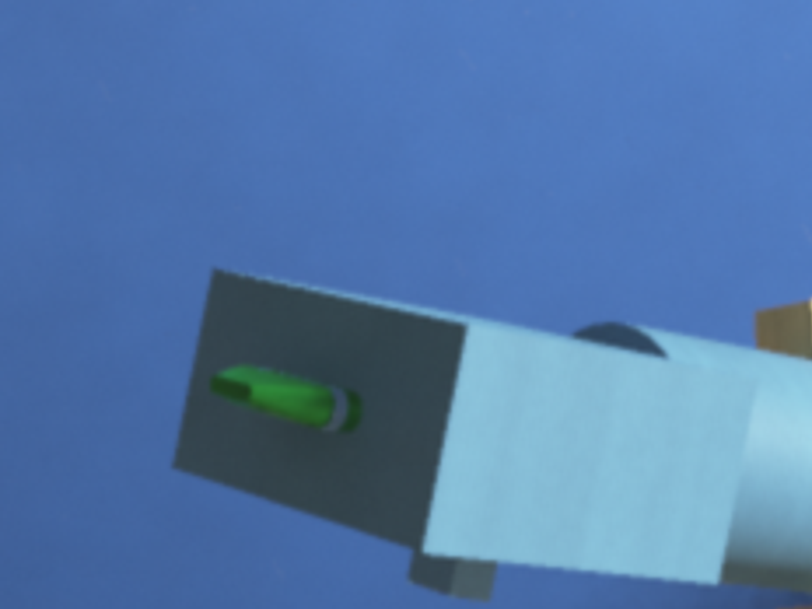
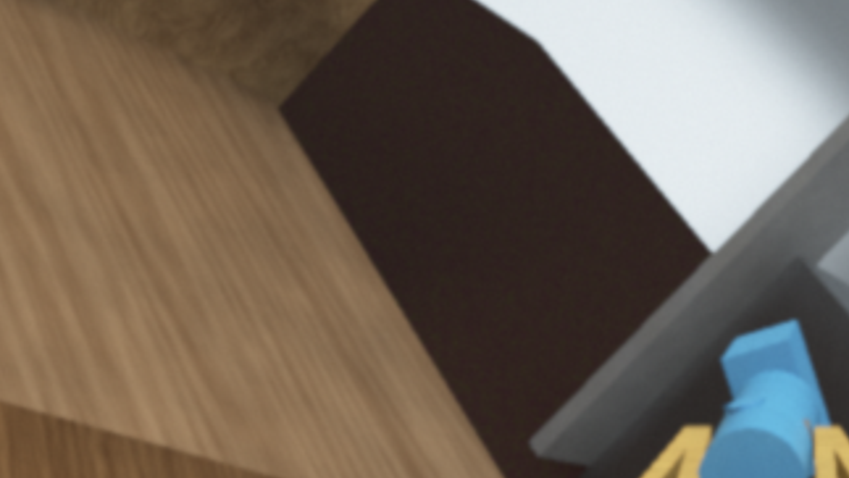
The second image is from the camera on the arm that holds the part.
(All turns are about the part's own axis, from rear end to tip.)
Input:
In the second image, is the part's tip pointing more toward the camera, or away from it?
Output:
Away
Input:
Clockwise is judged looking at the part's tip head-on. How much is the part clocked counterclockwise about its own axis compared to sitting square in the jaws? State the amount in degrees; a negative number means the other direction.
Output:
-18
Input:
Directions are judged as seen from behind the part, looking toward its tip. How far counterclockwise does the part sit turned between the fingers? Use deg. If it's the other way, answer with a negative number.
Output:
18
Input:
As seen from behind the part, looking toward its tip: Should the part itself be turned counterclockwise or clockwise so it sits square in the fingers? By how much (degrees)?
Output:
18° clockwise
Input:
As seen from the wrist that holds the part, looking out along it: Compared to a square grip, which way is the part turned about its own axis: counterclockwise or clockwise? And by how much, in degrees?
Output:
18° counterclockwise
